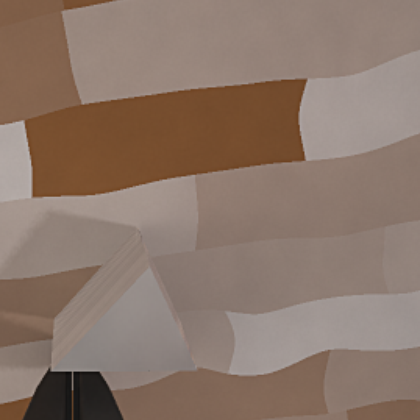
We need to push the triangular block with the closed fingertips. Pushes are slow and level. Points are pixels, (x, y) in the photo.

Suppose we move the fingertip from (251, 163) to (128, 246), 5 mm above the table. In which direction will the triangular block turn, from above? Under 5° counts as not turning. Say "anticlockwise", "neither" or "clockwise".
anticlockwise
